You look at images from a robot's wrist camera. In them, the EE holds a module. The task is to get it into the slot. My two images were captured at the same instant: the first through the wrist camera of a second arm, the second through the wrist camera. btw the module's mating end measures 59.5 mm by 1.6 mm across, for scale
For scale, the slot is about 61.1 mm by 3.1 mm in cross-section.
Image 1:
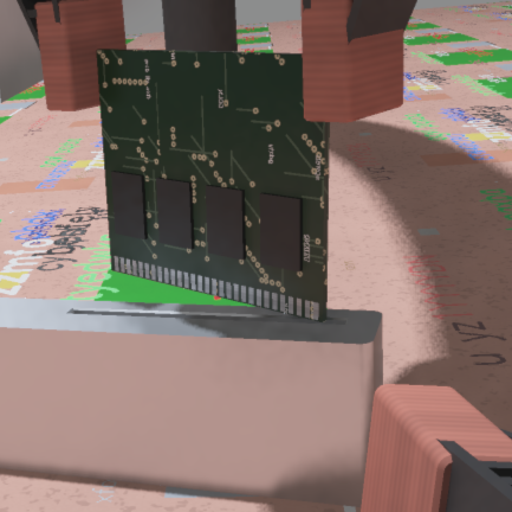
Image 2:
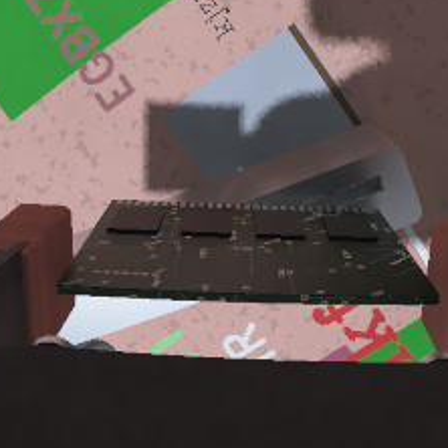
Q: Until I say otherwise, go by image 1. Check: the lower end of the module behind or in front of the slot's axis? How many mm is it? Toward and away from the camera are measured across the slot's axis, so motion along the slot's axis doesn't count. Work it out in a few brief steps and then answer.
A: Image 1: leading end at (209, 293), slot at (200, 315)
Image 2: leading end at (245, 207), slot at (256, 230)
Let g be the gap along the axis, d the offset away from image 1's camera, and s the offset to the right in image 1
s ≈ 2.1 mm
In image 1 it looks 4.7 mm out along the axis: 0.94 g + 0.34 d = 4.7
In image 2 it looks -5.0 mm out along the axis: 0.31 g - 0.73 d - 0.61 s = -5.0
Solving: g = 2.7 mm, d = 6.3 mm
Final answer: 6.3 mm behind
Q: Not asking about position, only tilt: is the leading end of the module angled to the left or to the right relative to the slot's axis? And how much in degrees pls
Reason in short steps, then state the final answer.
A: Leading end at (209, 293)
50 mm back along its center line: (201, 57)
If it were straight, that would be at (193, 58)
The difference has a component of 8.0 px to the right
At about 5.0 px/mm, that's 8.0 / 5.0 = 1.6 mm
Its rear end leans asin(1.6 / 50) = 2° that way, so its leading end points to the left
Final answer: 2° left
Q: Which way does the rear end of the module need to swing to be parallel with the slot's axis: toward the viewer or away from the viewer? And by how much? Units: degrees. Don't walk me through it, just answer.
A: 1° away
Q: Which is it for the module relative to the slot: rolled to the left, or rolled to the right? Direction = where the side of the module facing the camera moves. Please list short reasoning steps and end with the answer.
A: Across its leading end, its midline runs from (116, 270) to (320, 321)
Matched to the slot, that would run from (88, 285) to (342, 302)
So it's rolled about 24° to the left
Final answer: left
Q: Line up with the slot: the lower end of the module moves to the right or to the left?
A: left
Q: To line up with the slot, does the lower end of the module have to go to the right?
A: no
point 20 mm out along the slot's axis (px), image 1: (194, 224)
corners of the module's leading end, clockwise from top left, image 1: (114, 271), (118, 269), (322, 319), (318, 322)
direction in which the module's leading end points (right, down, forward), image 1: [0.06, 0.93, 0.35]
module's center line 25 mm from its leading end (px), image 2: (247, 243)
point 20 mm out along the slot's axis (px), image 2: (255, 260)
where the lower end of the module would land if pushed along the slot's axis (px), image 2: (245, 204)
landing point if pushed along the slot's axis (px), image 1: (209, 305)
